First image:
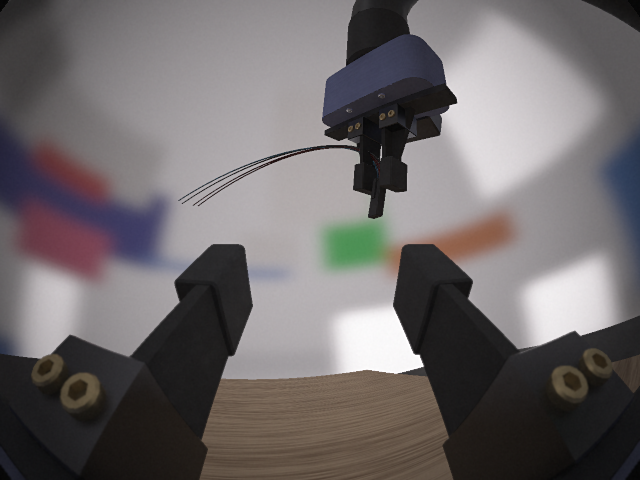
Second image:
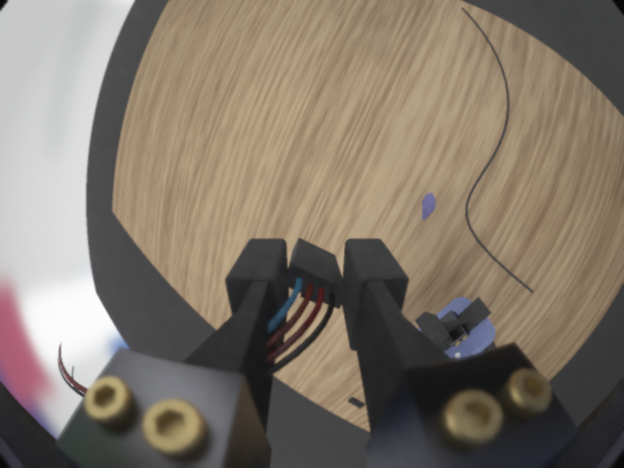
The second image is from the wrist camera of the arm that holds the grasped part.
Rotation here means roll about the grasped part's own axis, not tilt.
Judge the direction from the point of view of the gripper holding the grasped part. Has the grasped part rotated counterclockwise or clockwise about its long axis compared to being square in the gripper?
clockwise

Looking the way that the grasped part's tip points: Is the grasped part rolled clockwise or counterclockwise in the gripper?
clockwise

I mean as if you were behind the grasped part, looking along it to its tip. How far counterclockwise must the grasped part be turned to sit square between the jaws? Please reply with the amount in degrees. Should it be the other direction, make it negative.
26

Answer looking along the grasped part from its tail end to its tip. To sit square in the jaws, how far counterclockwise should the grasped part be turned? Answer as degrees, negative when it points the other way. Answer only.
26
